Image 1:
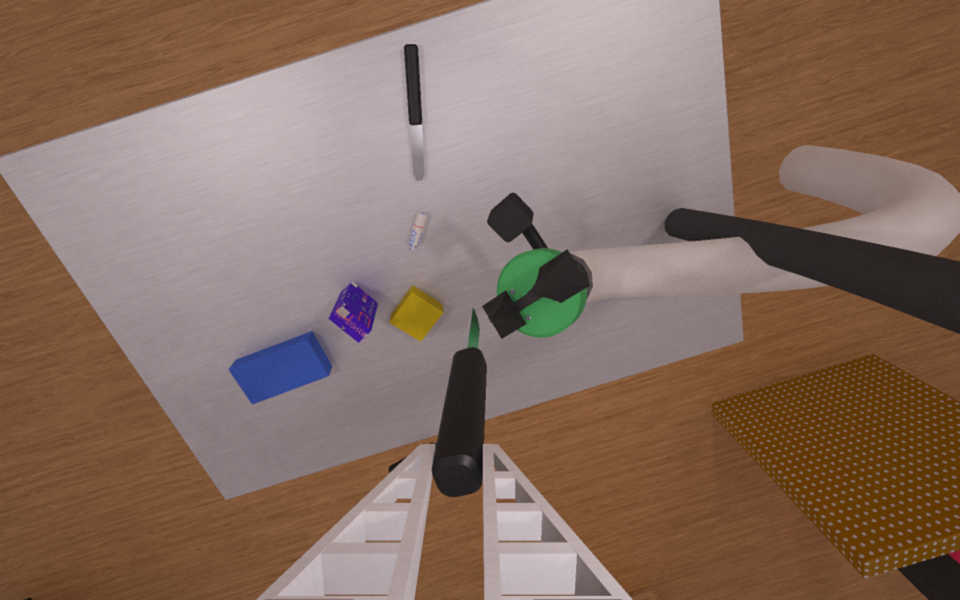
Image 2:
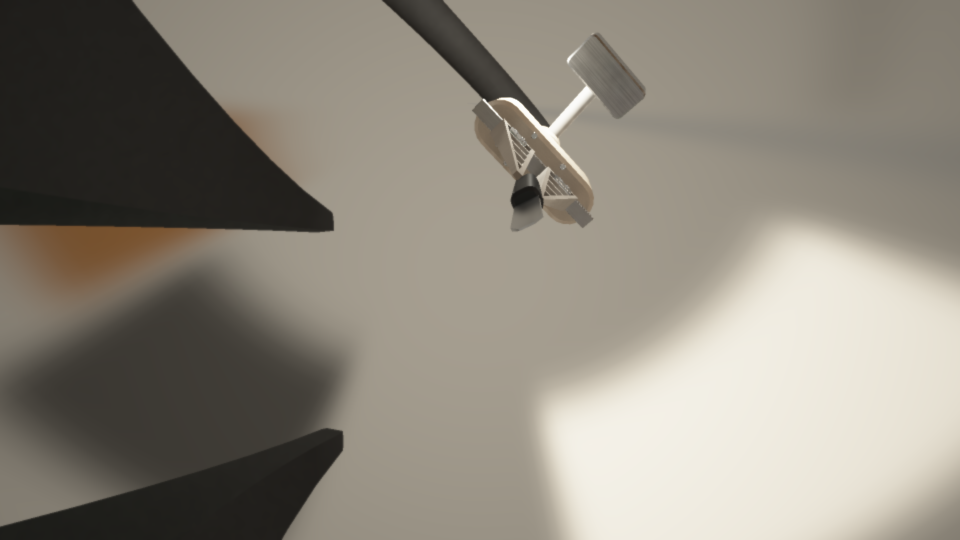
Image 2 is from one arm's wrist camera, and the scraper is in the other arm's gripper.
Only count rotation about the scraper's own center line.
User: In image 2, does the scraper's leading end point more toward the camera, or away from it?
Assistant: Toward
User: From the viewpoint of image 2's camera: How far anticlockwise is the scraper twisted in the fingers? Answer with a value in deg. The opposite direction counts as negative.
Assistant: -18
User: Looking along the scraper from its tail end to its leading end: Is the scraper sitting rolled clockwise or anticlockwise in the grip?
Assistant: Anticlockwise
